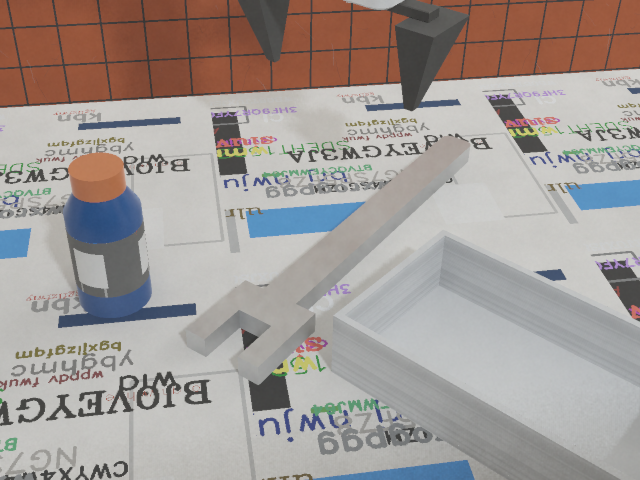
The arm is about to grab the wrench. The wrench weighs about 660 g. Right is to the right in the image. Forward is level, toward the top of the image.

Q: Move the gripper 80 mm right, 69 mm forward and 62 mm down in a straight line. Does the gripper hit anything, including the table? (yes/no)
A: no
